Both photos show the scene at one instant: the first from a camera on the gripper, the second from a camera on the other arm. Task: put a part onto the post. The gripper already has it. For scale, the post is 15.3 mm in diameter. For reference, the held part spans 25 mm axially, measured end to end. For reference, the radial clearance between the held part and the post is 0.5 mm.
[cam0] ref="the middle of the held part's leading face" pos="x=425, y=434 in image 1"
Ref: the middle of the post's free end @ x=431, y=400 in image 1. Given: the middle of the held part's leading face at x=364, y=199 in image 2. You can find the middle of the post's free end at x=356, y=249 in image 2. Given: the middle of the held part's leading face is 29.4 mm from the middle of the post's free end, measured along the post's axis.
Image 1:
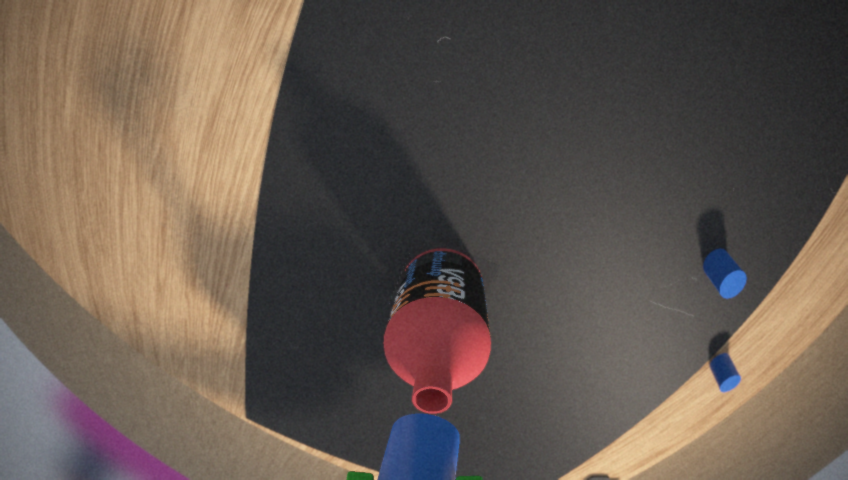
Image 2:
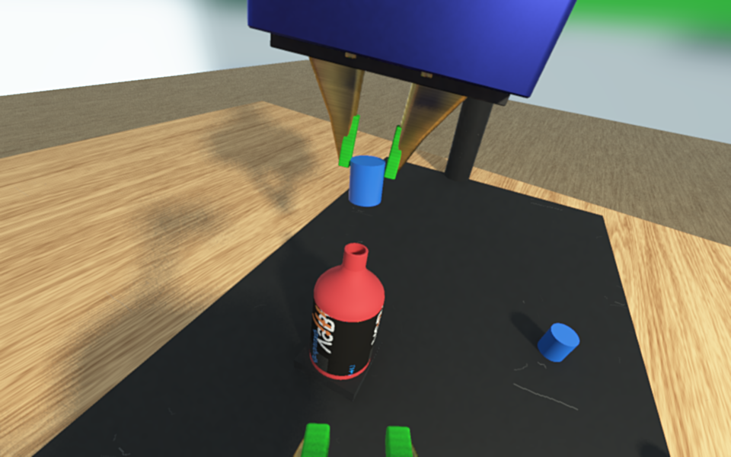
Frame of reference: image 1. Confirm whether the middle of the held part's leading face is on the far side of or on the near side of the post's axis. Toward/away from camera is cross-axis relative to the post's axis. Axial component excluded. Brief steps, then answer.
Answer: Image 1: leading end at x=425, y=434, post at x=431, y=400
Image 2: leading end at x=364, y=199, post at x=356, y=249
Let g be the gap along the axis, d the offset away from image 1's camera, and s the offset to the right in image 1
s ≈ -0.8 mm
In image 1 it looks 10.8 mm out along the axis: 0.7 g + 0.72 d = 10.8
In image 2 it looks 32.0 mm out along the axis: 0.84 g - 0.54 d - 0.05 s = 32.0
Solving: g = 29.3 mm, d = -13.5 mm
So: near side
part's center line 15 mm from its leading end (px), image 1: x=417, y=475
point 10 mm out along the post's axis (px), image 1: x=429, y=419
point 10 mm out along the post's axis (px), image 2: x=358, y=236
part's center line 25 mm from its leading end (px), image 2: x=367, y=161
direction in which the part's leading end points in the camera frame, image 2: [-0.08, 0.86, 0.51]
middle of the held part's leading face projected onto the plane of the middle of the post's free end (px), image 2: x=358, y=238
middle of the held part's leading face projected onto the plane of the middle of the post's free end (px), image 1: x=432, y=374
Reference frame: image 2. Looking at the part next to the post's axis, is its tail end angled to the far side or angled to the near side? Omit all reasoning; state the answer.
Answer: near side
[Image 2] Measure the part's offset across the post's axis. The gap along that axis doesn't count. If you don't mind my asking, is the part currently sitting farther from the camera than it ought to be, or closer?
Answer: farther
